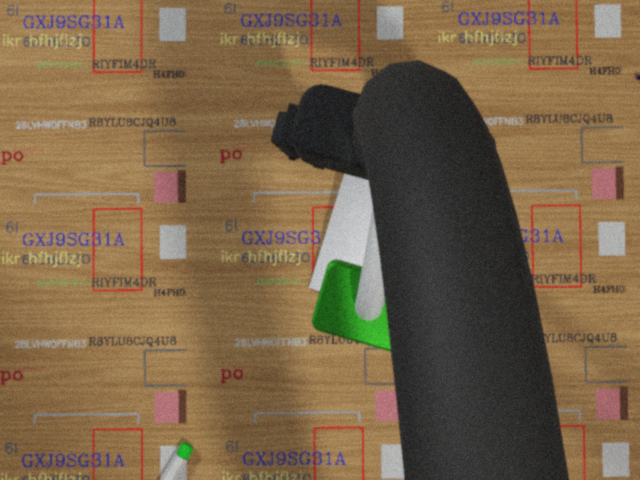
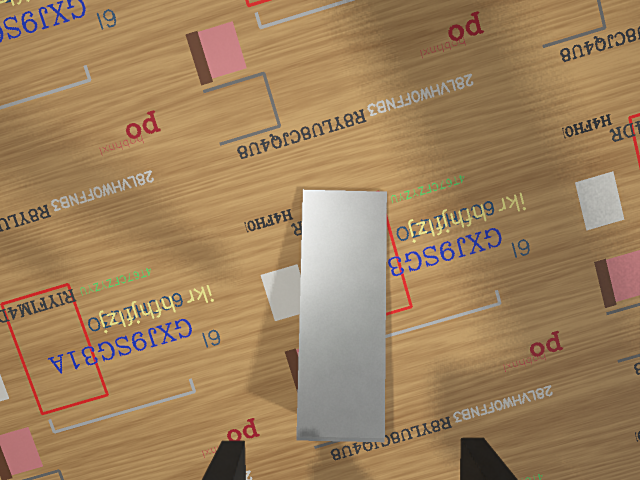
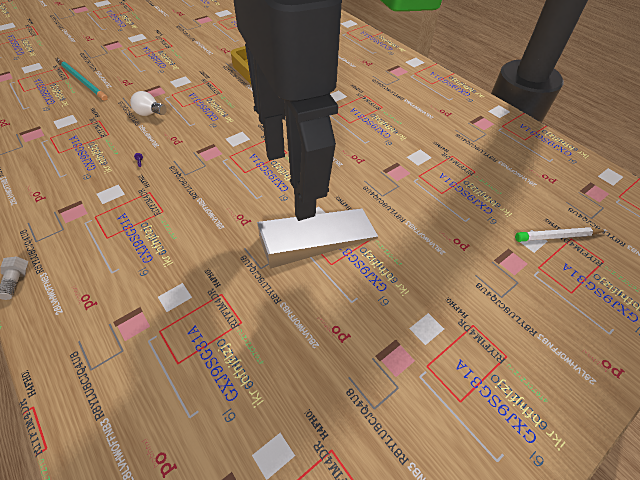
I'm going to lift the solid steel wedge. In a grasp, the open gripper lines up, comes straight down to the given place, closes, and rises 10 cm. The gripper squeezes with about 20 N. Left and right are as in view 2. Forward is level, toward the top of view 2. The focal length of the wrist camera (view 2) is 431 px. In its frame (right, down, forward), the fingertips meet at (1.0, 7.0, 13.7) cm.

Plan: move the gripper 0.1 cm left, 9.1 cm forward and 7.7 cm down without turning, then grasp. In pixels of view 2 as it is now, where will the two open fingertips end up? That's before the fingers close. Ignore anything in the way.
(267, 182) and (410, 180)

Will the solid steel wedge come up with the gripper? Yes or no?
No
